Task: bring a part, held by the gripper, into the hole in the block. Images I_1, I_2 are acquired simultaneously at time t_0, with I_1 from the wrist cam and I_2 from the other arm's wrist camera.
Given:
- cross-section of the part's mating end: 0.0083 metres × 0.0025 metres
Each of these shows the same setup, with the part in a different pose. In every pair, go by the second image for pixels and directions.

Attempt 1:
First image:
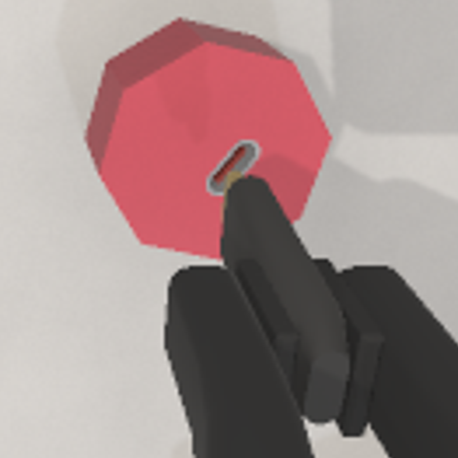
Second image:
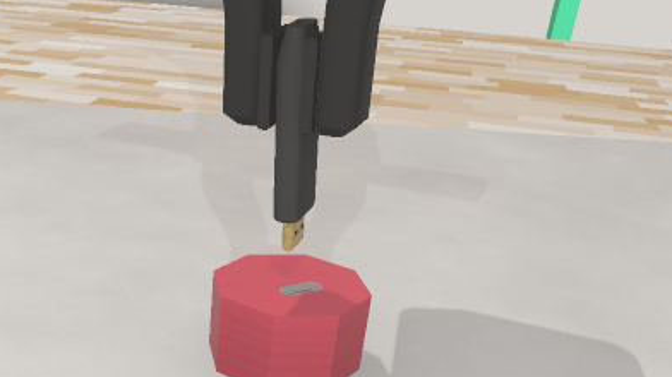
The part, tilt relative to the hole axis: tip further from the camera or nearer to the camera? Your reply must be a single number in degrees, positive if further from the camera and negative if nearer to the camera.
3.4
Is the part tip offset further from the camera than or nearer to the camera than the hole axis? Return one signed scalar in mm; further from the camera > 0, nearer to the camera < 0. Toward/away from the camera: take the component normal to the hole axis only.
0.2
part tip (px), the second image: (292, 243)
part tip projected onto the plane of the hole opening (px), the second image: (287, 287)

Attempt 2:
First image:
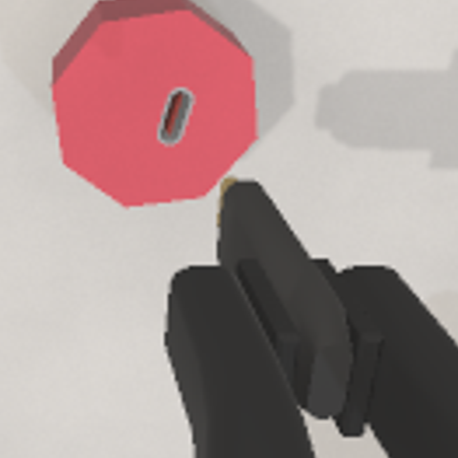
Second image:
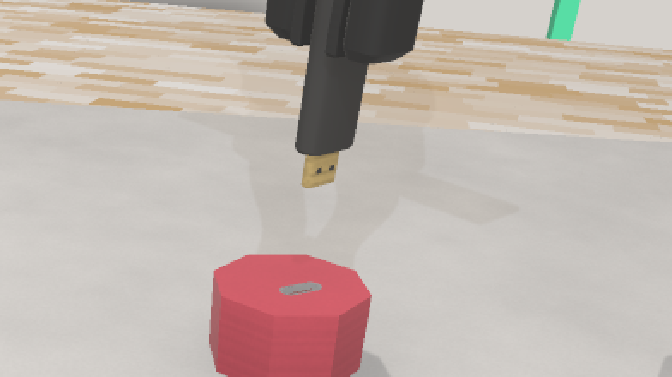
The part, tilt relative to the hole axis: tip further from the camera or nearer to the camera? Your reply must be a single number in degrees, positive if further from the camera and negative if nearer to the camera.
2.9
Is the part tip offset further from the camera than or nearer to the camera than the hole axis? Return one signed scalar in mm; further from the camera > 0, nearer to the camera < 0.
-6.4
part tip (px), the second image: (317, 183)
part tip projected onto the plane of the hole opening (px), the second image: (303, 301)

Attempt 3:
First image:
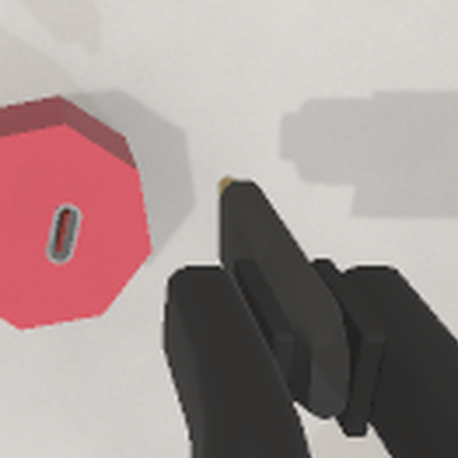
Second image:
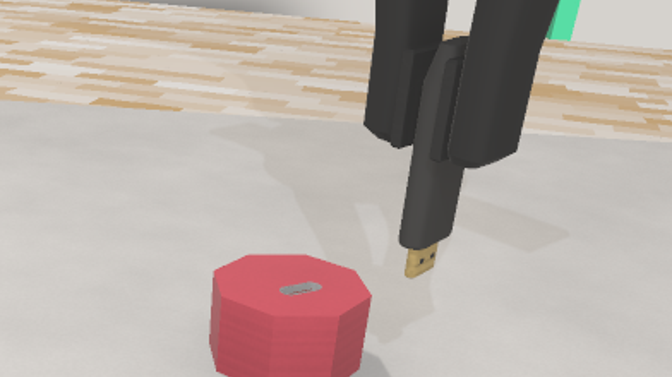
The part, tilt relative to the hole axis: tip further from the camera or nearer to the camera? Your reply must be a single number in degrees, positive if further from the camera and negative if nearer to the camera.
3.7
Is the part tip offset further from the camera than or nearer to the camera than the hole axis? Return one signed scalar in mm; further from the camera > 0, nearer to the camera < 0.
-6.6
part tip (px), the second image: (418, 271)
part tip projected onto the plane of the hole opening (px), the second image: (409, 316)
